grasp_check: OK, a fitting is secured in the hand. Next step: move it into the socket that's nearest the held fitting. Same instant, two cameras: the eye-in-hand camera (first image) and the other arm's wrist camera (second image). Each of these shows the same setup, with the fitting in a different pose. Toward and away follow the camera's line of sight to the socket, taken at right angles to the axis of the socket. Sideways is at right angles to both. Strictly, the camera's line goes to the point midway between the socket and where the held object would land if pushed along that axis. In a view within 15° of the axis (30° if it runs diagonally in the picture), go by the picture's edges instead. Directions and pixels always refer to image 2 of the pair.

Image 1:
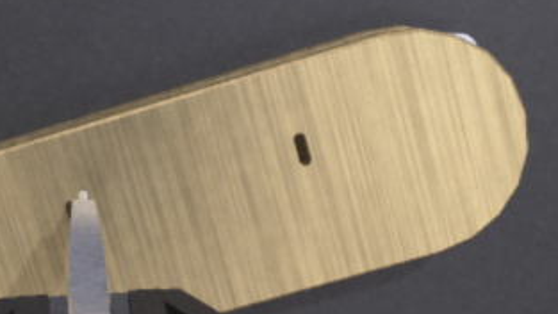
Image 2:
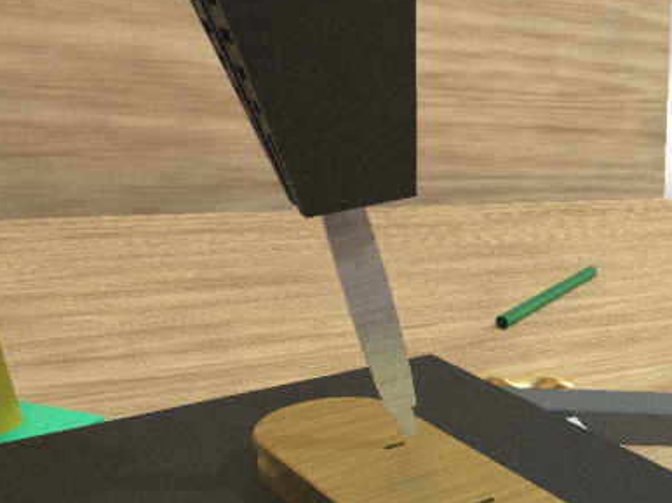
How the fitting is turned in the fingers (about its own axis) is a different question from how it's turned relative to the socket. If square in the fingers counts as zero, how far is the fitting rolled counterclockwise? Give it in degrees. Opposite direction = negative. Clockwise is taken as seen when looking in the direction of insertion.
-1
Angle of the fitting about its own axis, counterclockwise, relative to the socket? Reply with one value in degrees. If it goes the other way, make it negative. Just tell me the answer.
-15
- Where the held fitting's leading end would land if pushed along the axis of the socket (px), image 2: x=410, y=446

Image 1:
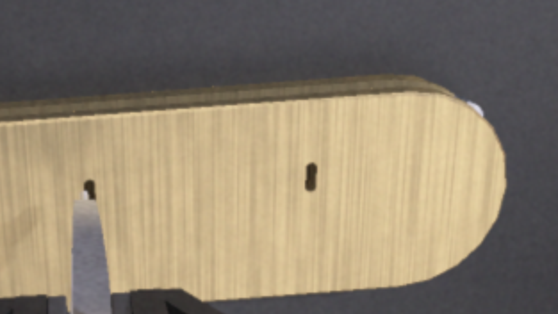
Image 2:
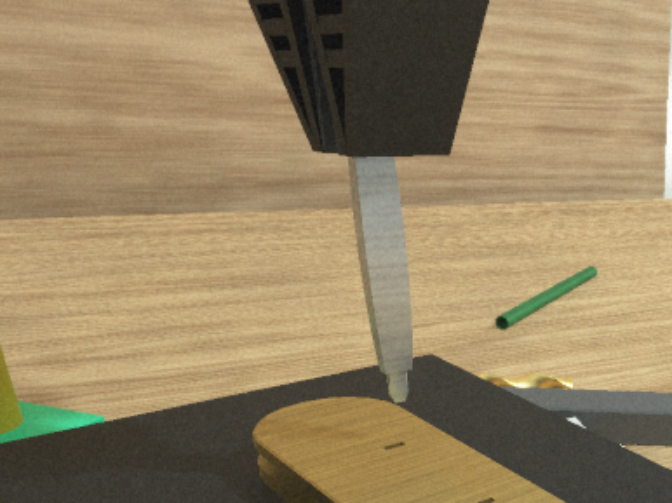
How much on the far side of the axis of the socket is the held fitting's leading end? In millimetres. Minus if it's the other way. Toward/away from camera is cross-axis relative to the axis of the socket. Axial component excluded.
+2.5
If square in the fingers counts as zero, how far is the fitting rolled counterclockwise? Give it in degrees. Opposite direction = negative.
-4
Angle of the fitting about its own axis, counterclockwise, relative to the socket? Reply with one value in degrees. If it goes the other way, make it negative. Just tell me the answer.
-4
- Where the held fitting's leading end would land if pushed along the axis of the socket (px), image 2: x=404, y=439

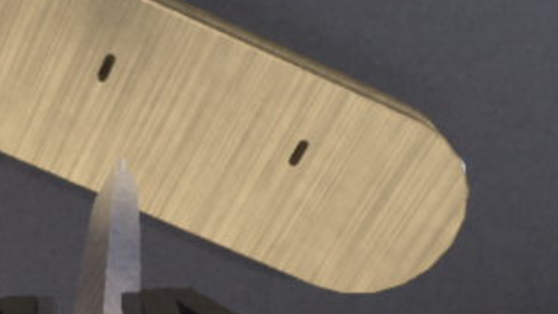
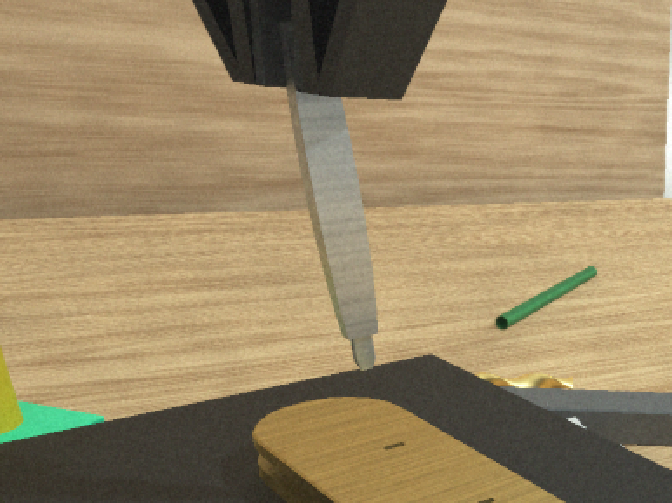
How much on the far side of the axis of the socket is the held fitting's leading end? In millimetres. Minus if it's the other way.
-6.1
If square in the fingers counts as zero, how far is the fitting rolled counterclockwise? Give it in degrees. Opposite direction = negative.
-30
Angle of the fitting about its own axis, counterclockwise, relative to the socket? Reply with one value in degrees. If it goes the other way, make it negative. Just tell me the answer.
-3
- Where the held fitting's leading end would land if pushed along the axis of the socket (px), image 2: x=377, y=461
